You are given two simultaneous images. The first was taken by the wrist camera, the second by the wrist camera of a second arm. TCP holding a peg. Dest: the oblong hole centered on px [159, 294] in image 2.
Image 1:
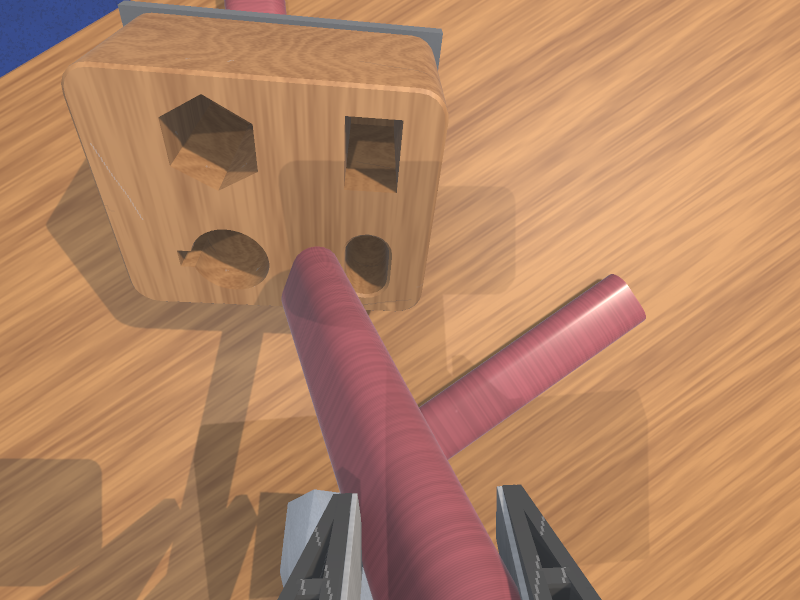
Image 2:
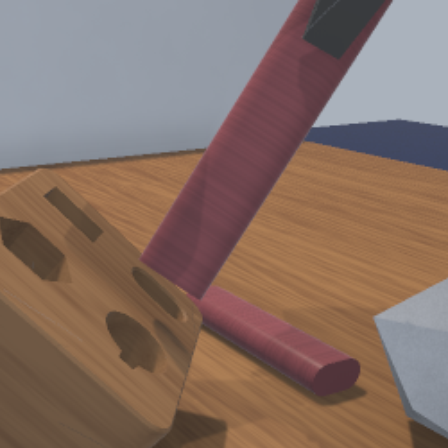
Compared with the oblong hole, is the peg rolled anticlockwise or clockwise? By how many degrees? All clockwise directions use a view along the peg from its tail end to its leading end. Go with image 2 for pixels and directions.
Clockwise, 21.5°

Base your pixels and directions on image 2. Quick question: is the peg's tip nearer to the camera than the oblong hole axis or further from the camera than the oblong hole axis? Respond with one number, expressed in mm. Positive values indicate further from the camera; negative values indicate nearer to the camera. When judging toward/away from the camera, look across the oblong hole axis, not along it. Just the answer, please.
-17.3

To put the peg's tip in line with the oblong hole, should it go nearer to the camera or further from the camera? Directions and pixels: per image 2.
Further

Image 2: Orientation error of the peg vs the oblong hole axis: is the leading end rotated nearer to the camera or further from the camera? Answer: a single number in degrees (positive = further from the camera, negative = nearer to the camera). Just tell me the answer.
-16.7

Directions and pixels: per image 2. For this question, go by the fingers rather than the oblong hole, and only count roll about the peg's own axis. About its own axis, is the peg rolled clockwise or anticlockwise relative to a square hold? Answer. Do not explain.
Clockwise

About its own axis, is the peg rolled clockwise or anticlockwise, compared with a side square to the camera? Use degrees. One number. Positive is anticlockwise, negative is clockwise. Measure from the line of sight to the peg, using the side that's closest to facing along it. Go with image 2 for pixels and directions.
-17.1

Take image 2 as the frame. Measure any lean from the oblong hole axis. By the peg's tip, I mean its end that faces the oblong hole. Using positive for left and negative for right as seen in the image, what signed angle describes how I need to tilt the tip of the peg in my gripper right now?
12.4°

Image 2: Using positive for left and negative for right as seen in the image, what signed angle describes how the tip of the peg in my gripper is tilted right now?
-12.4°

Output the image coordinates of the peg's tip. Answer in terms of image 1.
(309, 282)

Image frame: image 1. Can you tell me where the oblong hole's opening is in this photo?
(366, 267)

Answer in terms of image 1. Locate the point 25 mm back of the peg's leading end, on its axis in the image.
(328, 327)

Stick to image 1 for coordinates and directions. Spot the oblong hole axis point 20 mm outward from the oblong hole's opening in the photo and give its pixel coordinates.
(364, 309)

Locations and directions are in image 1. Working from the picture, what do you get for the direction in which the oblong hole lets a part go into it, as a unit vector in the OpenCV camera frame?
[-0.03, -0.68, 0.74]

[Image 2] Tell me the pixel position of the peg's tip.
(169, 279)

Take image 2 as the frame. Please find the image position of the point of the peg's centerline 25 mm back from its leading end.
(211, 213)

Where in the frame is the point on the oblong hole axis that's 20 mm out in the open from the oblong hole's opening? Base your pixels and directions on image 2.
(198, 255)

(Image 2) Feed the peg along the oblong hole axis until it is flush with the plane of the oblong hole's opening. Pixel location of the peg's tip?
(145, 304)

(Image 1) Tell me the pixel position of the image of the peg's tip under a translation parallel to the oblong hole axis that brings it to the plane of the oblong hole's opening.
(313, 257)
